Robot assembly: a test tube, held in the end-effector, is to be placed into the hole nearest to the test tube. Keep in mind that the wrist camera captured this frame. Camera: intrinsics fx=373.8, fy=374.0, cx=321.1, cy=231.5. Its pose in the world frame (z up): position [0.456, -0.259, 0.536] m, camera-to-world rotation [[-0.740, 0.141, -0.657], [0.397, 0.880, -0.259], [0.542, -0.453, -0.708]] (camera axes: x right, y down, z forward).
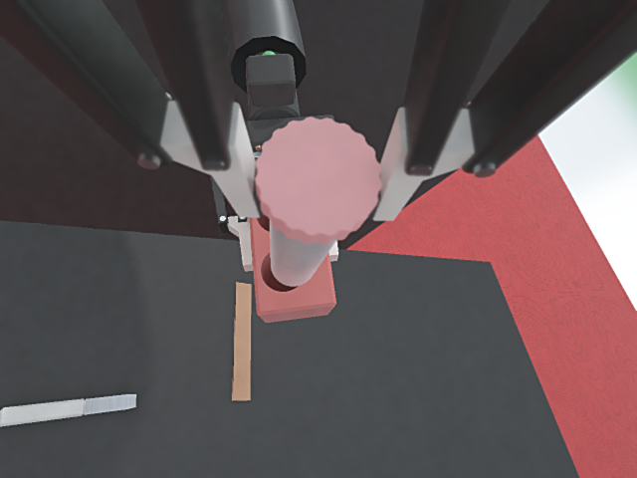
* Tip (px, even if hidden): (293, 264)
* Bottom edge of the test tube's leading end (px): (292, 284)
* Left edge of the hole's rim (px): (260, 269)
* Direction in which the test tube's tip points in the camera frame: [-0.13, 0.26, 0.96]
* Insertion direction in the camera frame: [-0.07, 0.31, 0.95]
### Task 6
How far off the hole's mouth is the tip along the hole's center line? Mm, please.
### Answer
Hard to tell when looking along the axis: about 4 to 31 mm. A side view would help.
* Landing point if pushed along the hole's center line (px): (293, 270)
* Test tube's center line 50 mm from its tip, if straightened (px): (292, 241)
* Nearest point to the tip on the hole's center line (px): (282, 262)
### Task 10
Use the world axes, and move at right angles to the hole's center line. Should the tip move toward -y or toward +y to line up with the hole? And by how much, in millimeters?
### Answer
-y, 4 mm
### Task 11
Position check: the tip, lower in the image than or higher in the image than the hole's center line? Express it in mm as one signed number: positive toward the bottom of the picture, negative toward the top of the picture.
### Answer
1
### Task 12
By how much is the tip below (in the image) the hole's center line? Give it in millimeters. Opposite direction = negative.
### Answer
1
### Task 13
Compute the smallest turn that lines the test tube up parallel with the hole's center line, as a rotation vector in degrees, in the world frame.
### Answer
[3, 2, -2]
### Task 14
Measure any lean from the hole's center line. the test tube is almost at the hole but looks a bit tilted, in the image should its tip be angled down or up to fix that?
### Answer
its tip should be angled down.
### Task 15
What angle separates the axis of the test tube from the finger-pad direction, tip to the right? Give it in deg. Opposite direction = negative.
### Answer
-6
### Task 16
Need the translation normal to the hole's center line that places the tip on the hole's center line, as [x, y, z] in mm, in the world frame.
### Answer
[5.0, -3.5, -3.2]
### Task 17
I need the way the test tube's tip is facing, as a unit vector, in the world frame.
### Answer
[-0.50, -0.07, -0.86]
